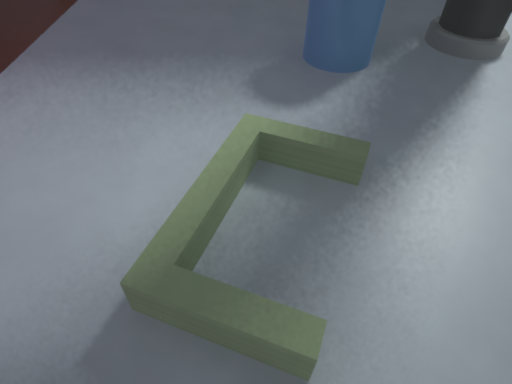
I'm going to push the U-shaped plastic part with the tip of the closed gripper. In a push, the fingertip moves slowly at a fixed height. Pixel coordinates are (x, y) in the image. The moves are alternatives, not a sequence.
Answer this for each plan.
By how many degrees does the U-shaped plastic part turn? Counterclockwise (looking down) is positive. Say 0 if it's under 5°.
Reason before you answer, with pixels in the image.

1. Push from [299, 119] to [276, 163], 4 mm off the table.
Center of mass: [246, 206]
Looking along the push, its line passes 1 mm left of the center of mass.
That leaves almost no lever to turn it.
Answer: 0

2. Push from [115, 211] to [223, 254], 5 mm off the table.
Center of mass: [246, 206]
Looking along the push, its line passes 32 mm right of the center of mass.
Pushing on the right turns it counterclockwise.
Answer: 25

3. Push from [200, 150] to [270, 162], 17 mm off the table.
Center of mass: [246, 206]
Looking along the push, its line passes 40 mm left of the center of mass.
Pushing on the left turns it clockwise.
Answer: -23

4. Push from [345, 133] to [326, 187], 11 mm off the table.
Center of mass: [246, 206]
Looking along the push, its line passes 42 mm left of the center of mass.
Pushing on the left turns it clockwise.
Answer: -14

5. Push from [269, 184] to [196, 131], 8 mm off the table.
Center of mass: [246, 206]
Looking along the push, its line passes 29 mm right of the center of mass.
Pushing on the right turns it counterclockwise.
Answer: 32
